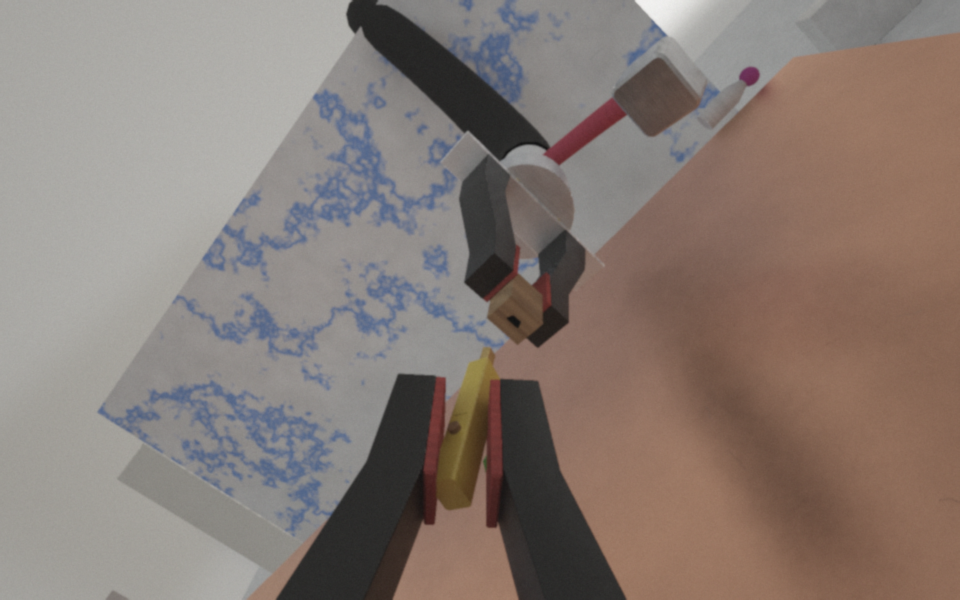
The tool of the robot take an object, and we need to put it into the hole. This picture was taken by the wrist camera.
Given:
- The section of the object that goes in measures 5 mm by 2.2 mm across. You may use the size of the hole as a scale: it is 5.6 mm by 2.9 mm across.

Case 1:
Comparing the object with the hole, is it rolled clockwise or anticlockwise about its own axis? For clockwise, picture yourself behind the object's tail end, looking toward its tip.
clockwise

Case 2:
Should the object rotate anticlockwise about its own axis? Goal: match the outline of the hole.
yes

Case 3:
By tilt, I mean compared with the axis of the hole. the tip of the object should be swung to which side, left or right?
left

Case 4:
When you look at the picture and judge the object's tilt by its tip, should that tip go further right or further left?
The tip should go further left.

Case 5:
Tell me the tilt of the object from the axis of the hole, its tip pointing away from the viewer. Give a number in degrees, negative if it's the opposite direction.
-6

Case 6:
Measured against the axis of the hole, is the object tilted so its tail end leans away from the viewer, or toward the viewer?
away

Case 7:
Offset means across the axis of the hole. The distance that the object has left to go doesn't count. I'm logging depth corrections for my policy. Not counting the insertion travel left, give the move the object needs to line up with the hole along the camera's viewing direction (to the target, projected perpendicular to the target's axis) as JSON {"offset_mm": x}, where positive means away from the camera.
{"offset_mm": 3.9}
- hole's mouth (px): [514, 321]
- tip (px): [489, 352]
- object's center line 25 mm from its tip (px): [473, 411]
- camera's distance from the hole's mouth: 17.5 cm
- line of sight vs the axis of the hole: 28°
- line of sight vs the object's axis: 38°
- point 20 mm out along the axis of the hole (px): [511, 351]
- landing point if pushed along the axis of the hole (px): [497, 308]
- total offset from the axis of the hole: 7.6 mm
